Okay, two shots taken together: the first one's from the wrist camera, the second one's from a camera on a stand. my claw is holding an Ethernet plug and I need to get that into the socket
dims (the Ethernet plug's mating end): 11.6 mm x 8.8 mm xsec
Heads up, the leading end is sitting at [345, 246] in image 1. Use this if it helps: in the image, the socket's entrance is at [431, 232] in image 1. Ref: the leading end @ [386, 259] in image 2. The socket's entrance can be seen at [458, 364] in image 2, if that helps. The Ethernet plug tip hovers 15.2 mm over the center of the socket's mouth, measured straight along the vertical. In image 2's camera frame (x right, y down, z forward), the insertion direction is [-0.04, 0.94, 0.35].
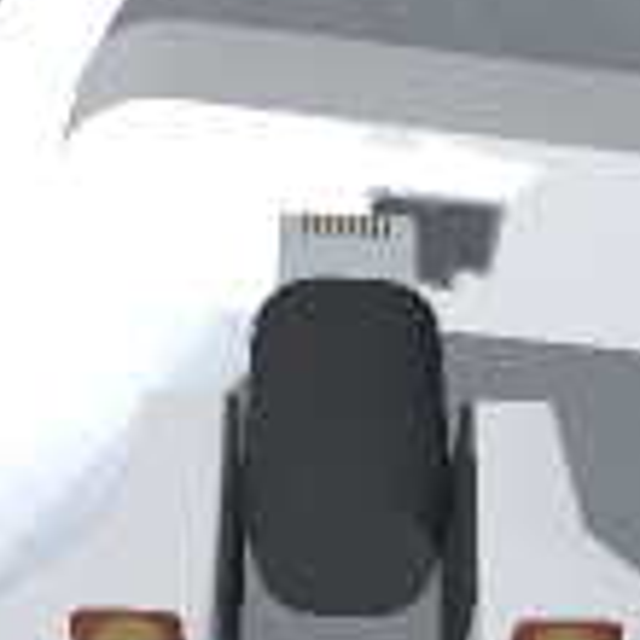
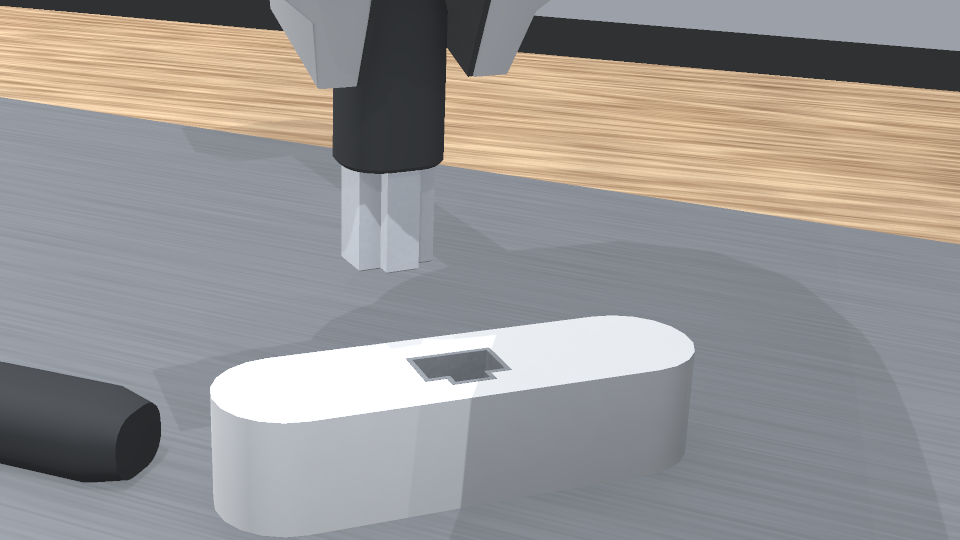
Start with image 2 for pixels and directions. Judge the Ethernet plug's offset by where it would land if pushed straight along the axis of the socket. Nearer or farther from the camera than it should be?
farther

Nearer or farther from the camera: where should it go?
nearer

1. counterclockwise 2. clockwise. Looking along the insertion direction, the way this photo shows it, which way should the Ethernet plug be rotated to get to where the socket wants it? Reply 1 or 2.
2

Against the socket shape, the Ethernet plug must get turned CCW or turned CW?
CW

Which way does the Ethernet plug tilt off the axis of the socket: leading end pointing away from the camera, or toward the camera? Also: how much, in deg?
0°

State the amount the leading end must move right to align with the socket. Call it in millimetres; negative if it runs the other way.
11

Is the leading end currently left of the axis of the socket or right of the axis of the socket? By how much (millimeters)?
left, 11 mm

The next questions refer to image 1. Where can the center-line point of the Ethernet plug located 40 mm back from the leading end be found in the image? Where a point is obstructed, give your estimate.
[346, 541]

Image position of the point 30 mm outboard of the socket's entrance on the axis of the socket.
[444, 414]

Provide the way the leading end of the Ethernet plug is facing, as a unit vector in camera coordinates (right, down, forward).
[-0.03, -0.67, 0.74]

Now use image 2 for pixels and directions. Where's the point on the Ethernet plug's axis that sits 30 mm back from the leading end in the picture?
[389, 56]

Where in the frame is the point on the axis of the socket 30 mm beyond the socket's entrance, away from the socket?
[465, 169]

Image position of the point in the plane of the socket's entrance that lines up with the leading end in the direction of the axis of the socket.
[385, 355]

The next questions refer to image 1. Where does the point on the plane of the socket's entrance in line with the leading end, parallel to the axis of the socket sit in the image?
[345, 162]

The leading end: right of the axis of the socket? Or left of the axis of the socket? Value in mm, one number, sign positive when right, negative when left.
-8

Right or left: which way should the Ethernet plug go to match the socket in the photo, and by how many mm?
Right, 8 mm
